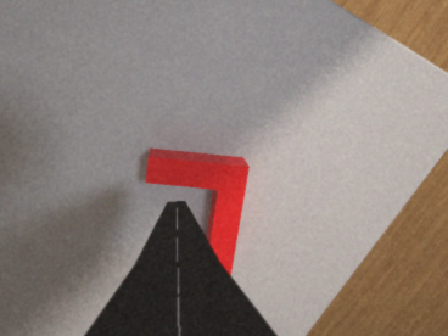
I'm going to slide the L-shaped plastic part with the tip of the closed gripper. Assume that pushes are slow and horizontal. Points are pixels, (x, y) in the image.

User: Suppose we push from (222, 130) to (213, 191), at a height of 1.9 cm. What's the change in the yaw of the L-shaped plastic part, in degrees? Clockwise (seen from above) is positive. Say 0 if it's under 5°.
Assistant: 0

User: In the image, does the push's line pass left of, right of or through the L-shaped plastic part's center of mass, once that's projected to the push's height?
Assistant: Through it

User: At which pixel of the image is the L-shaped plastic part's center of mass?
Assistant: (209, 198)

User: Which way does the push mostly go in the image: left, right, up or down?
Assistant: down
